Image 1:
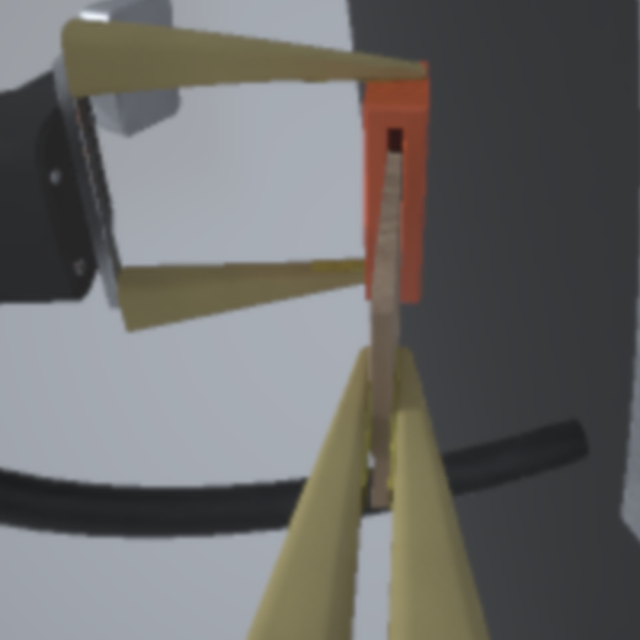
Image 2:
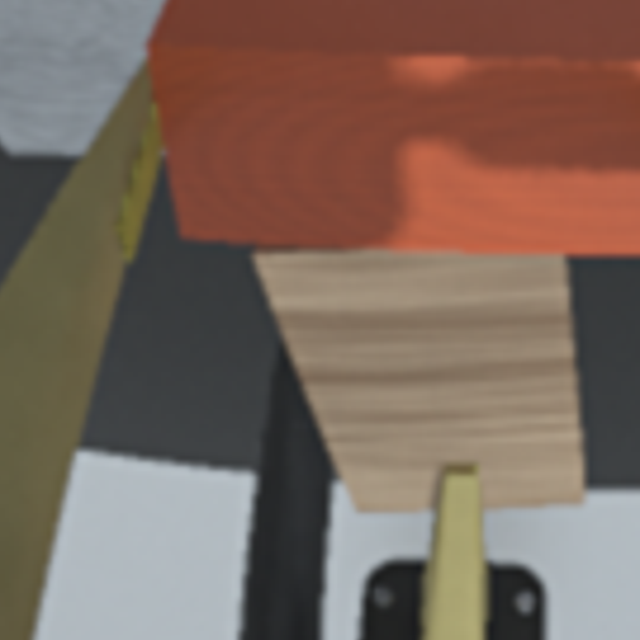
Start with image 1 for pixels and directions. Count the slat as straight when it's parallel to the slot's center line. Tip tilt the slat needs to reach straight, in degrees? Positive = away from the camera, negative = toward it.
-8°

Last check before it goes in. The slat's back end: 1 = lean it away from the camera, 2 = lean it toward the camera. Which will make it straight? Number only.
1

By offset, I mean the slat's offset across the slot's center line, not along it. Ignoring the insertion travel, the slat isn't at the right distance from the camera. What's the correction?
Bring it closer to the camera.
